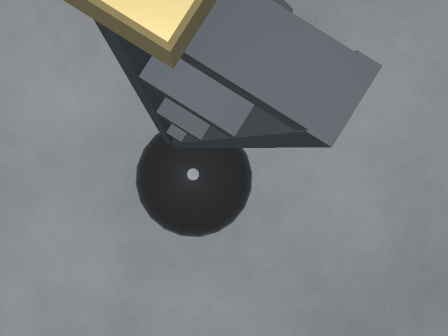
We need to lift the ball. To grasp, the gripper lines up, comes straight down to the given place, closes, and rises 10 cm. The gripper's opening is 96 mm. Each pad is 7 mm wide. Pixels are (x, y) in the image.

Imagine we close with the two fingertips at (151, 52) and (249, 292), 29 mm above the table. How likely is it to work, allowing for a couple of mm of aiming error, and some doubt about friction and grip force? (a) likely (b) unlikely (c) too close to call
c
